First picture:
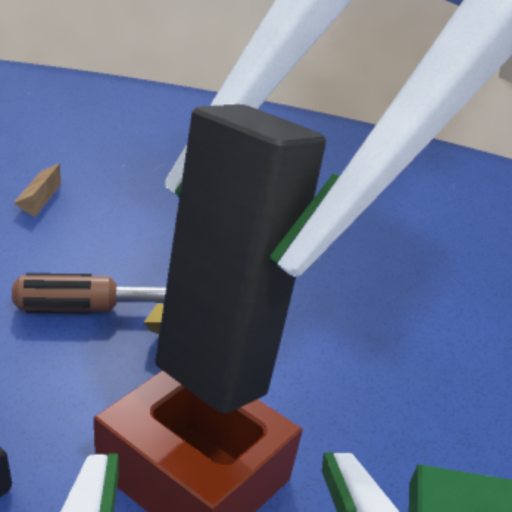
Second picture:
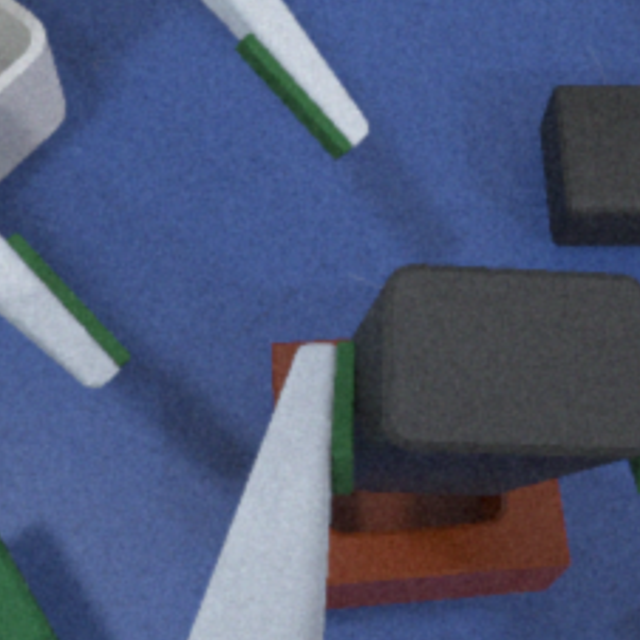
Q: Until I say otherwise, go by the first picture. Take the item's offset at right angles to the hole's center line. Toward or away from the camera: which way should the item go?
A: Away from the camera
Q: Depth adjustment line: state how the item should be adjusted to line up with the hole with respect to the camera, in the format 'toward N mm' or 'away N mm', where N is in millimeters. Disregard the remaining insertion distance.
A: away 1 mm
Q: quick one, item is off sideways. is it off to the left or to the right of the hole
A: to the left
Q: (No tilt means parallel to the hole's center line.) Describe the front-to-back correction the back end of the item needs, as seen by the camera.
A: Leaning toward the camera
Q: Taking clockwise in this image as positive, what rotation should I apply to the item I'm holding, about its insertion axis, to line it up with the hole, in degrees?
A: -5°
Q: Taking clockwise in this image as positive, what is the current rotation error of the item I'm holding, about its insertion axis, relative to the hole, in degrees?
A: +5°
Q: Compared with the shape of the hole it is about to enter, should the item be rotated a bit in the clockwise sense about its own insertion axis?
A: No
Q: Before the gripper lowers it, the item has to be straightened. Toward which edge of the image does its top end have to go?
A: Left
